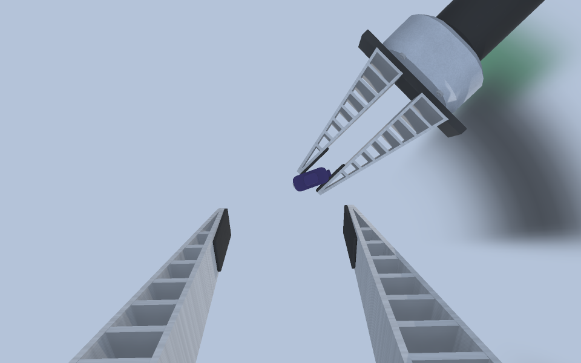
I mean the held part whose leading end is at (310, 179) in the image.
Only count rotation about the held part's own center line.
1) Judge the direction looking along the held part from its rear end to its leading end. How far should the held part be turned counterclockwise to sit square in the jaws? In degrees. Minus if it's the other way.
-24
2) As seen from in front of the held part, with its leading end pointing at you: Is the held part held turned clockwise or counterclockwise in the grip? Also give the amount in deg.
Clockwise, 24°
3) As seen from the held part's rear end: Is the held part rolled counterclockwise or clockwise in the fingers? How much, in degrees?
Counterclockwise, 24°
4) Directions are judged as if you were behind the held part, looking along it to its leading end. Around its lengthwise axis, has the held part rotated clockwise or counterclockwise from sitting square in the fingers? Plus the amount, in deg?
Counterclockwise, 24°
